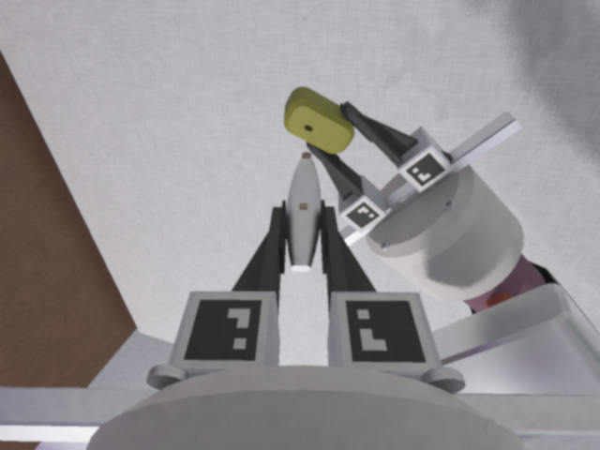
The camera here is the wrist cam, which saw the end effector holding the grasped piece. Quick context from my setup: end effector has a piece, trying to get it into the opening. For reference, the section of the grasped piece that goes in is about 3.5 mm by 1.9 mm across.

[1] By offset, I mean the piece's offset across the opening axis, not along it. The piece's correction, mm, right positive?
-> 1 mm
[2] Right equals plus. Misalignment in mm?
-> -1 mm
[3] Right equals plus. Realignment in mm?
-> 1 mm
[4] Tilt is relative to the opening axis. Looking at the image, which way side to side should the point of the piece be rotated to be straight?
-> Left
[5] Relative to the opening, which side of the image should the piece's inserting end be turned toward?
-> Left
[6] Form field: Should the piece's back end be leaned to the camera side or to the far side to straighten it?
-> The back end should be leaned 5° to the camera side.
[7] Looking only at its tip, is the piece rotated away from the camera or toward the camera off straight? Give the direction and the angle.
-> Toward the camera, 5°
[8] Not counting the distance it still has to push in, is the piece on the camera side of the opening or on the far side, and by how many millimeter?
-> On the camera side, 1 mm.
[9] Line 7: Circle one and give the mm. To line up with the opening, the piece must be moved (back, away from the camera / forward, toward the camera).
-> Back, away from the camera, 1 mm
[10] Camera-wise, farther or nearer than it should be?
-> Nearer
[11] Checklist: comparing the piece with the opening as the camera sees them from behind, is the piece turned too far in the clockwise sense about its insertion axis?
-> No
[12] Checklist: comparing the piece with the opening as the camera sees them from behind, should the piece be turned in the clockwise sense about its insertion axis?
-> Yes
